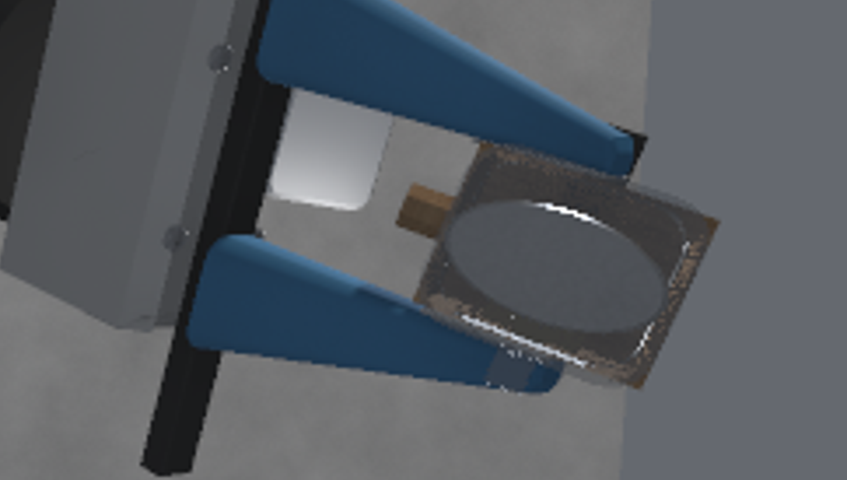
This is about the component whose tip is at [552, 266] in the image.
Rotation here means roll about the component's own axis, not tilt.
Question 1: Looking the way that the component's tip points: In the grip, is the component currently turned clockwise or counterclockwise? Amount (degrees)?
Counterclockwise, 6°
